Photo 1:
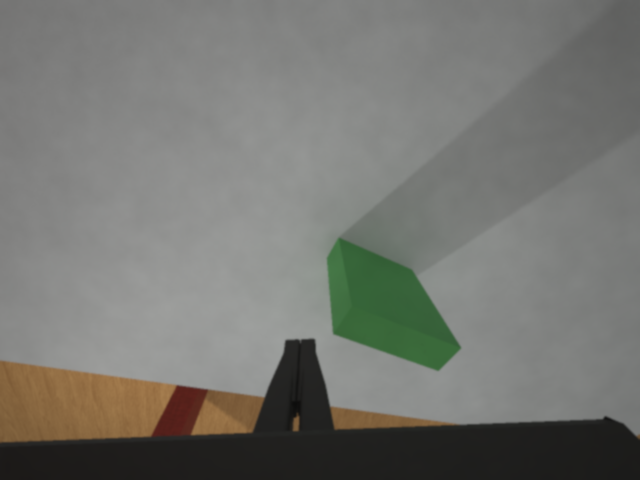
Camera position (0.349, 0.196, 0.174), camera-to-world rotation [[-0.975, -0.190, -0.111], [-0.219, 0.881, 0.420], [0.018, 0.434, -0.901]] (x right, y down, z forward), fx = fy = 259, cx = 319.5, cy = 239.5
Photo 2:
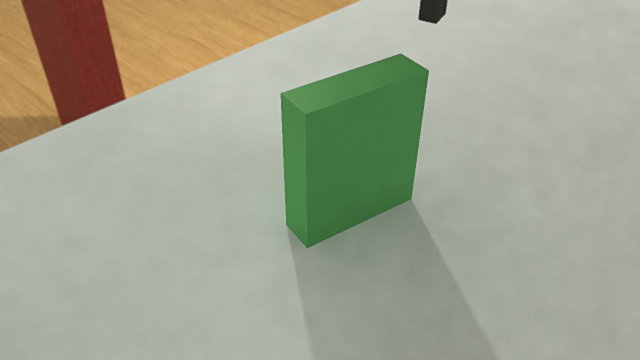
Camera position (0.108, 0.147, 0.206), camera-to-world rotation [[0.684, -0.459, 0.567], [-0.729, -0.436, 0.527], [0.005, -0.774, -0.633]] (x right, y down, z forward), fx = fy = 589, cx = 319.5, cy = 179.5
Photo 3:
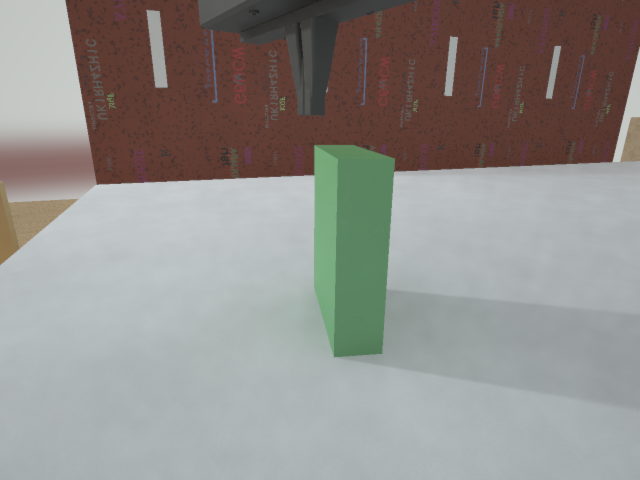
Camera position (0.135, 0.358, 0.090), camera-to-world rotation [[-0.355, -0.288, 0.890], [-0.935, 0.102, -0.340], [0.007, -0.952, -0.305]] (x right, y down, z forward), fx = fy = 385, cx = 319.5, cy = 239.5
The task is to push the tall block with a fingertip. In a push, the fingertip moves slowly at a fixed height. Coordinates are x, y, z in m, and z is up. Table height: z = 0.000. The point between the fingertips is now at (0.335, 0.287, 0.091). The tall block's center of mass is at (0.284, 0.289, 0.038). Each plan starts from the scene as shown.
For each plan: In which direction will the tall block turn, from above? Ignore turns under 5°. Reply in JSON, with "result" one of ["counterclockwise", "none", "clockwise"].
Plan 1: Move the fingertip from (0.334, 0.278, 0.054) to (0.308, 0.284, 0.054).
{"result": "none"}
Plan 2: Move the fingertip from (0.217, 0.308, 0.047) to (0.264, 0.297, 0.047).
{"result": "none"}
